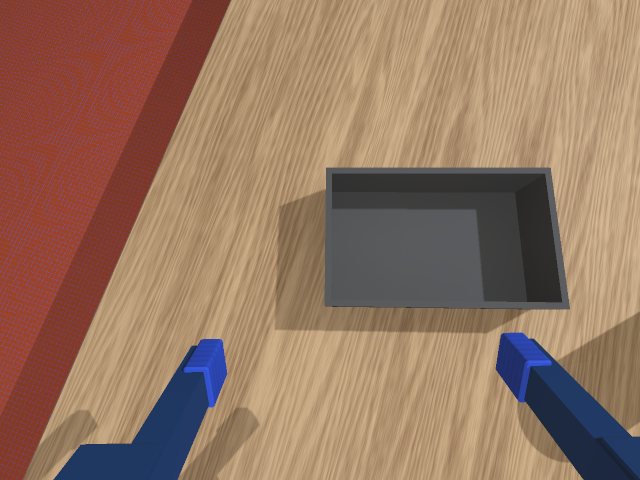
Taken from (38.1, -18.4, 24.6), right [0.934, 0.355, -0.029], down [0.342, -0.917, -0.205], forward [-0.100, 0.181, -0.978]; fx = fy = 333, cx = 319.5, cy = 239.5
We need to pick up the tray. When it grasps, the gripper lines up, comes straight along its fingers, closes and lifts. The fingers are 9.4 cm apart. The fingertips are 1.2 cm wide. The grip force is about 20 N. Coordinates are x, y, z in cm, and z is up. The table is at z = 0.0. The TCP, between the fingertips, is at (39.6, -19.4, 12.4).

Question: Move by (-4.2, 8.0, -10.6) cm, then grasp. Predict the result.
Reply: It's held firmly, and lifts cleanly.
